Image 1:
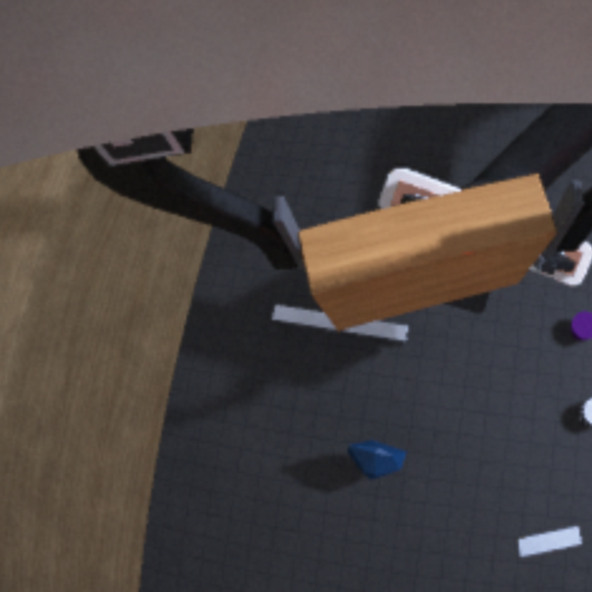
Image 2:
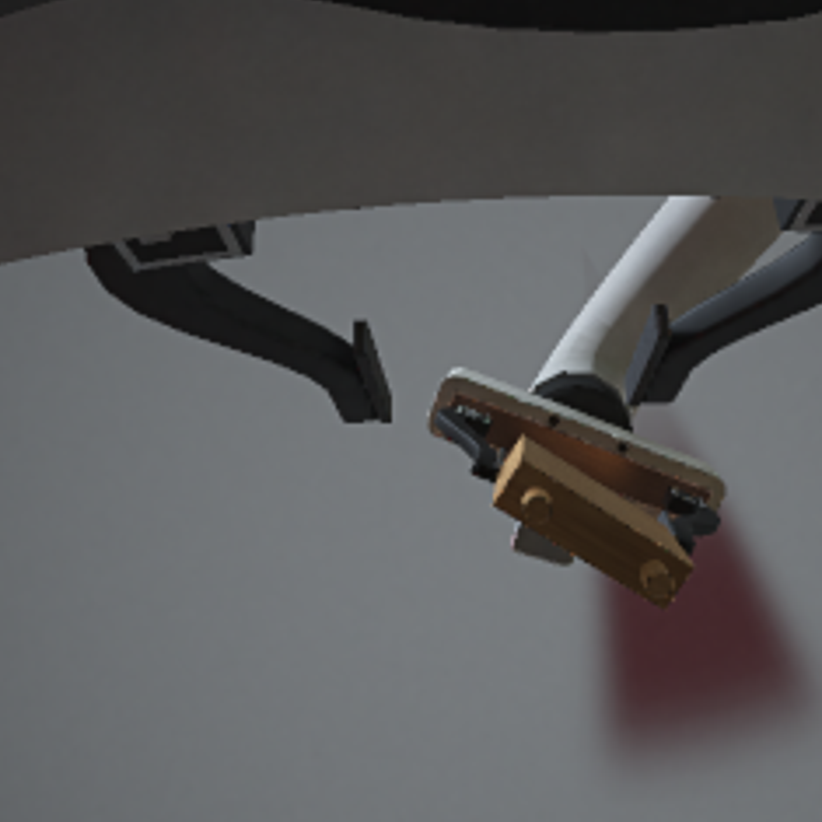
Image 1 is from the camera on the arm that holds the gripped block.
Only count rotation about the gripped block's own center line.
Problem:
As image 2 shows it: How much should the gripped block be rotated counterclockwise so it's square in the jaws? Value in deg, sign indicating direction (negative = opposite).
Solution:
11
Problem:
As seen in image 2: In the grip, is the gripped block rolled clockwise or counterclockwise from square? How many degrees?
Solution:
11 deg clockwise
